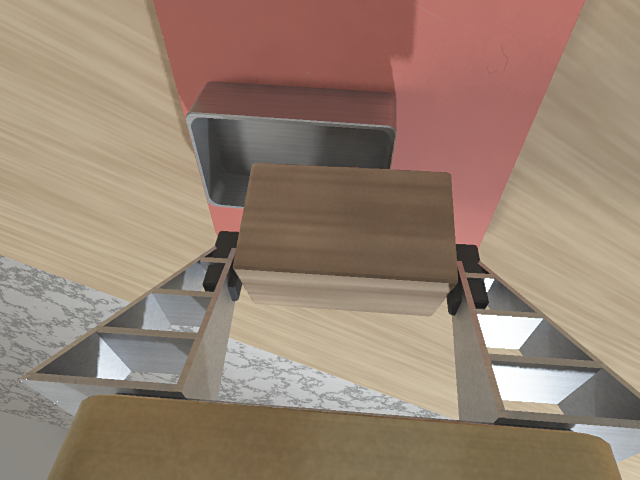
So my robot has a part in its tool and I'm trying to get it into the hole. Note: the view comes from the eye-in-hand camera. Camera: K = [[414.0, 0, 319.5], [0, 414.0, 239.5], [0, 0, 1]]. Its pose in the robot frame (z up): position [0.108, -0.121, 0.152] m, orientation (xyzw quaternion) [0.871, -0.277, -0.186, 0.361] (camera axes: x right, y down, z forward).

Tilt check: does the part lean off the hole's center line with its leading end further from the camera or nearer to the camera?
nearer
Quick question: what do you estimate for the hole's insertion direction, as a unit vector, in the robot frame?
[0.00, 0.00, -1.00]
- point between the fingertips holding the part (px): (345, 245)
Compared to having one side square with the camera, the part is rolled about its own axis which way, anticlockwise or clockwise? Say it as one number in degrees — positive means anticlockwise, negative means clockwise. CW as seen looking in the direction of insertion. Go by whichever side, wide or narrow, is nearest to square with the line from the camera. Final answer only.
0
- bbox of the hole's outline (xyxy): [188, 116, 392, 218]
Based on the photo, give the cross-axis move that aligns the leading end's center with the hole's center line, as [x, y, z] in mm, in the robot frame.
[-14.9, 13.7, 0.0]
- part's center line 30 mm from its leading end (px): (343, 281)
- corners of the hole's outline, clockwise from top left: (188, 116), (392, 130), (379, 218), (211, 204)
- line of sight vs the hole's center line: 40°
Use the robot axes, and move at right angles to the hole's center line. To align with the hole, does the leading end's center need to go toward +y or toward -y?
+y
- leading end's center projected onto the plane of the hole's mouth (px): (350, 179)
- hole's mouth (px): (291, 171)
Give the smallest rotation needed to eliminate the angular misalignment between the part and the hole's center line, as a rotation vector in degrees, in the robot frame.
[-14, 9, 0]
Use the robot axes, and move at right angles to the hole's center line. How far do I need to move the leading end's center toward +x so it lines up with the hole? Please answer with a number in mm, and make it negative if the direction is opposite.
-14.9
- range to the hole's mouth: 14.3 cm
